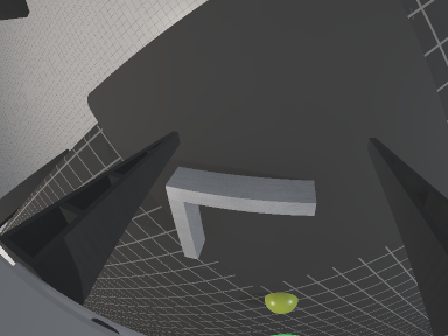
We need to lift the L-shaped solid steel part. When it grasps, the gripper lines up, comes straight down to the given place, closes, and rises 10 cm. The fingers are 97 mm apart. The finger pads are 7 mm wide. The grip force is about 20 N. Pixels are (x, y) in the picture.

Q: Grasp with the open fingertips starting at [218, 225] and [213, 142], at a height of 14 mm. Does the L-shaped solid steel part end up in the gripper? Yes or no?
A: Yes
